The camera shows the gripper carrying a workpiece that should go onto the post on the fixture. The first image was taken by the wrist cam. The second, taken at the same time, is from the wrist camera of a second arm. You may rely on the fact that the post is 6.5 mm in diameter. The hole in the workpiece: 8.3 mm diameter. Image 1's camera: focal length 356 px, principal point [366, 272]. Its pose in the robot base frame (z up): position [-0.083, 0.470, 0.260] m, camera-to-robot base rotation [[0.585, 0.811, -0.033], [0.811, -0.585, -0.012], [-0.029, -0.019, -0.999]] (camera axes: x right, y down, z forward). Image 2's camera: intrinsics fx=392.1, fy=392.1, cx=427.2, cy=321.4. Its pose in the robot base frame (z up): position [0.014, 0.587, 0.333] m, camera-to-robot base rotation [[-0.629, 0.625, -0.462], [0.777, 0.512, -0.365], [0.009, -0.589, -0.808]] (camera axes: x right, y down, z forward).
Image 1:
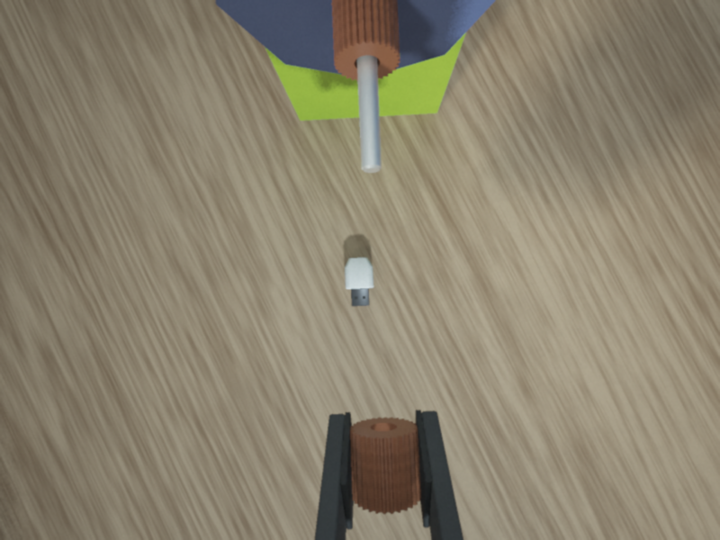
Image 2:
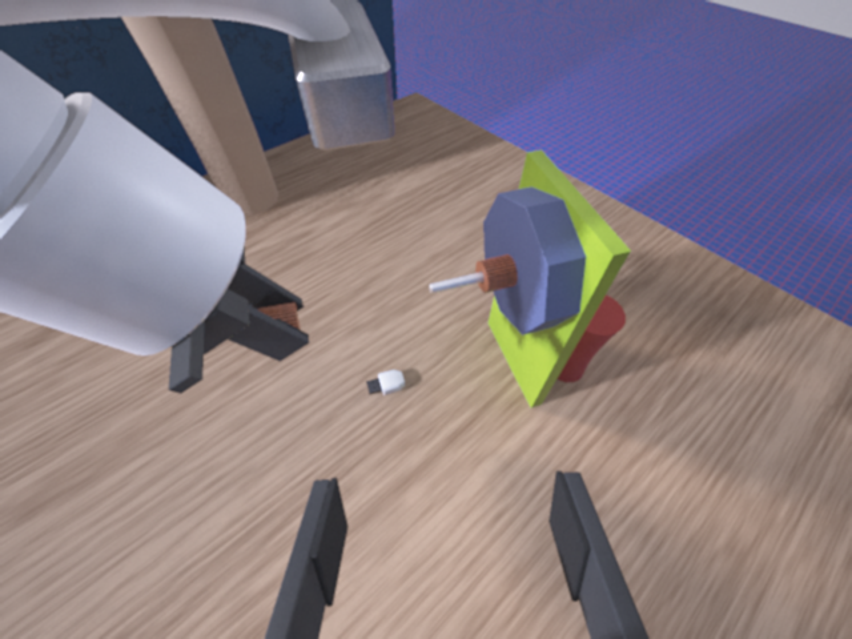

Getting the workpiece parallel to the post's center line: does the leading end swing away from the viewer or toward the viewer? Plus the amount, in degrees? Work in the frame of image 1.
5° toward
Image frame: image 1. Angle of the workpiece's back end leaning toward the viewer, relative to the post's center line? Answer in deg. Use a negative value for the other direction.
5
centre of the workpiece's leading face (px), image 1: [383, 426]
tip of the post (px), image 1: [371, 170]
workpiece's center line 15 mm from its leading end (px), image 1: [385, 477]
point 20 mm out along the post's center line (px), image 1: [374, 232]
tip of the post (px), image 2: [430, 289]
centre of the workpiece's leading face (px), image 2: [298, 320]
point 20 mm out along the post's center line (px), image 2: [399, 296]
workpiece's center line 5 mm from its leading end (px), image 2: [289, 322]
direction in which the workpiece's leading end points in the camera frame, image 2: [0.95, -0.18, 0.26]
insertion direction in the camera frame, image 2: [0.95, -0.24, 0.19]
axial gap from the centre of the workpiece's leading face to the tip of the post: 81 mm
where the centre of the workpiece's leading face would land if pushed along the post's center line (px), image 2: [430, 289]
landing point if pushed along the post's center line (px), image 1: [372, 170]
